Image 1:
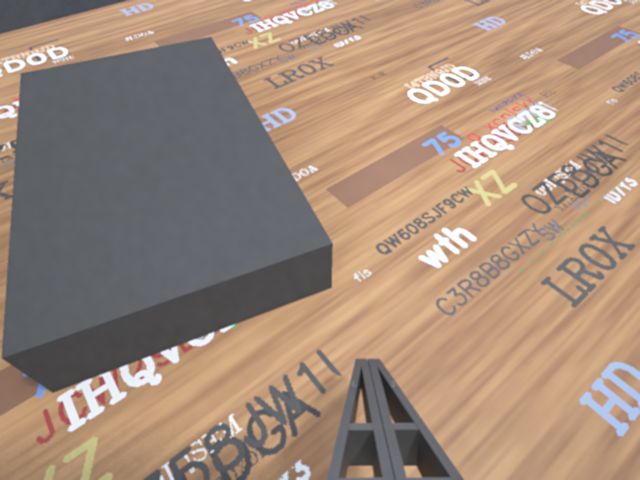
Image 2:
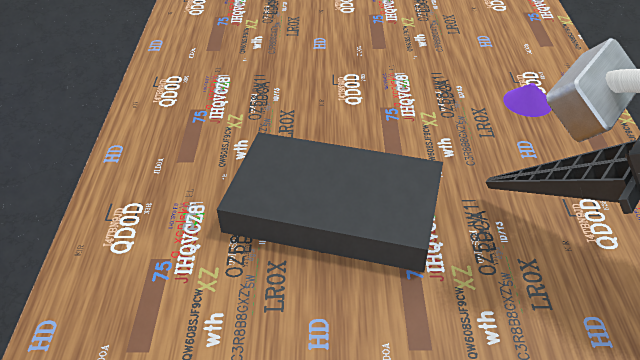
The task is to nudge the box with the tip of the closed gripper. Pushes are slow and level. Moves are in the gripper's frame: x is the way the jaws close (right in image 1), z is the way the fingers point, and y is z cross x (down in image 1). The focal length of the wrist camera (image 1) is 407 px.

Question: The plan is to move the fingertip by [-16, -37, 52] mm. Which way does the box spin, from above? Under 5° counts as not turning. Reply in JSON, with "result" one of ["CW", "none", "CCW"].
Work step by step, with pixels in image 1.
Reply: The push goes from [367, 368] to [312, 207].
In image 1, it goes mostly up.
The center of mass is at [154, 165]. Projected to the push's height, it's at [150, 156].
The push's line passes right of the center of mass.
Pushing up, right of the center of mass, turns it counterclockwise.
Answer: {"result": "CCW"}
